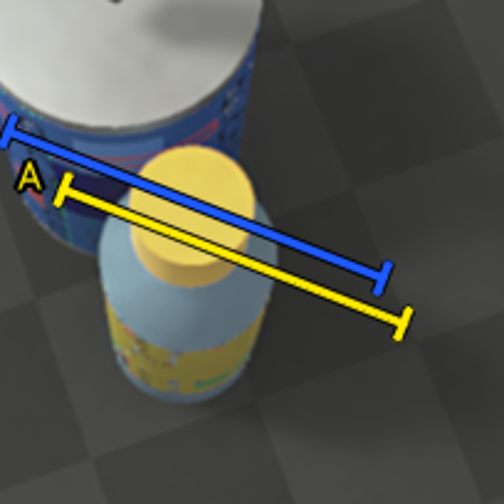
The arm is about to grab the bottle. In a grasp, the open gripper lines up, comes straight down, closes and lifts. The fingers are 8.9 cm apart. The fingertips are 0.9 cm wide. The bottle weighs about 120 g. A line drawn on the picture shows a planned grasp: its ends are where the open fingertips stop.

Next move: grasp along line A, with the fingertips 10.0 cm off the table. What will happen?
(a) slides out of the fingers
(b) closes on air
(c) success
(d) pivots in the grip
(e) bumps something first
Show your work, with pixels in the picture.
Open fingertips: (63, 189) and (403, 323)
Way in: clear.
The fingers overlap it by 2.3 cm from their tips.
Width at the pads: 3.2 cm
Once gripped, the pads press on it about 15° from head-on.
Weight: about 120 g
Center of mass: (186, 289), 0.1 cm horizontally from the middle of where it's gripped
The pads can hold that.
Answer: c
